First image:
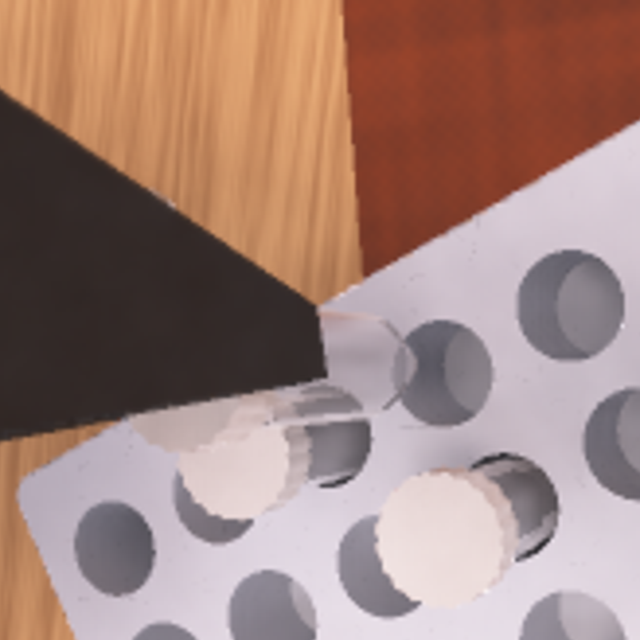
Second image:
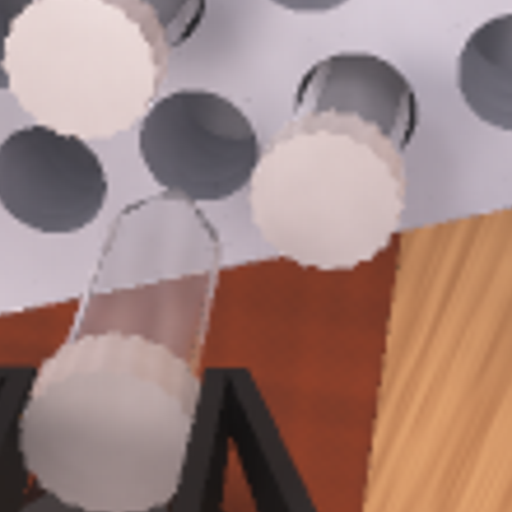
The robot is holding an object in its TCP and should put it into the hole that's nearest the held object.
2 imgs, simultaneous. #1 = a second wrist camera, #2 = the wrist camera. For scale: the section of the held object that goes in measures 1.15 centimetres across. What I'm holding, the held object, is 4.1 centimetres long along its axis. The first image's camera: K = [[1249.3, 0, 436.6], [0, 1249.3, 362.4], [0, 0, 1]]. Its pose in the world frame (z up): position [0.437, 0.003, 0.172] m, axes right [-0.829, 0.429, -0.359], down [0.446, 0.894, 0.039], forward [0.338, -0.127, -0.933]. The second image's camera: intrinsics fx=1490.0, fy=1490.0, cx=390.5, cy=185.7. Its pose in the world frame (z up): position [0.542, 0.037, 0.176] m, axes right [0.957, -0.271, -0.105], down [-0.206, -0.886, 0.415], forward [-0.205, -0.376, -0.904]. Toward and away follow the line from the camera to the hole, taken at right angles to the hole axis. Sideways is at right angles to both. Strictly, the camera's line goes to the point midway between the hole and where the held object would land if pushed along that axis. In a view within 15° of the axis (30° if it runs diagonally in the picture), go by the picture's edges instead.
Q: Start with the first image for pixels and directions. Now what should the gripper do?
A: Tilt the object's tail end 2 degrees toward the bottom of the picture and 6 degrees to the near side, pivoting on its leading end. Move the object 1.6 mm toward the bottom of the picture. Then slide it straight in.
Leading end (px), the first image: (407, 364)
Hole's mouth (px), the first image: (442, 373)
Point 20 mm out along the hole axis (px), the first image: (376, 382)
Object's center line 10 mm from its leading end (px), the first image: (362, 365)
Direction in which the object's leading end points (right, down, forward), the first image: [0.46, -0.01, 0.89]
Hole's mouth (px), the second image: (198, 146)
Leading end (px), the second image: (176, 200)
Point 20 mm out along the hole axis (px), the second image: (153, 226)
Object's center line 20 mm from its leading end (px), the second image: (148, 302)
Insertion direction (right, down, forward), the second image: [0.10, -0.42, 0.90]
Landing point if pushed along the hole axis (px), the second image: (198, 159)
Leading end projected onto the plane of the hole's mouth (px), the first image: (440, 361)
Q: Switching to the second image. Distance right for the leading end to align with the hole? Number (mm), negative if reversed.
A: -0.7
